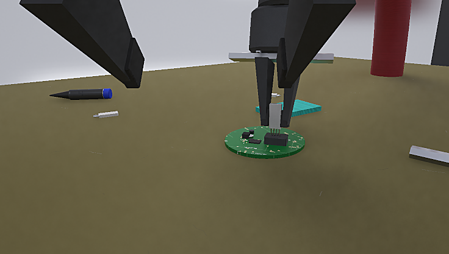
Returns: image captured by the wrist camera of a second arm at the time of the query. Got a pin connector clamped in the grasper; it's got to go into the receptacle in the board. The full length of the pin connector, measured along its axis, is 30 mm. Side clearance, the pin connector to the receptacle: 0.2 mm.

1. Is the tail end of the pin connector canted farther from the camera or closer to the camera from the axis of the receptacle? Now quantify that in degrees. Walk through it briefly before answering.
If it were straight, the pin connector would be seen about 70° from end-on
It's seen about 70° from end-on
Its tail end leans 70 - 70 = 0°
Answer: 0 degrees
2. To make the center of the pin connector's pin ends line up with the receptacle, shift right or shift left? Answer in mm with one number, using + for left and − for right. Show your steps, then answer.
Leading end at [275, 134], receptacle at [276, 135]
Gap along the axis ≈ 2.8 mm
Pushed straight in, it lands at [275, 137]
Its miss has a component of 1.1 px left
Scale that way ≈ 1.06 px/mm
Offset = 1.1 / 1.06 = 1.0 mm
Answer: -1.0
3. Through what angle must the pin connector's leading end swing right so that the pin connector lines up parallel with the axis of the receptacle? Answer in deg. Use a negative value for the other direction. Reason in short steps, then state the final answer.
Leading end at [275, 134]
30 mm back along its center line: [275, 103]
If it were straight, that would be at [275, 103]
The difference has a component of 0.0 px right
At about 1.1 px/mm, that's 0.0 / 1.1 = 0.0 mm
Its tail end leans asin(0.0 / 30) = 0° that way
Answer: 0
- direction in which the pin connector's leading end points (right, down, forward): [0.01, 0.95, 0.30]
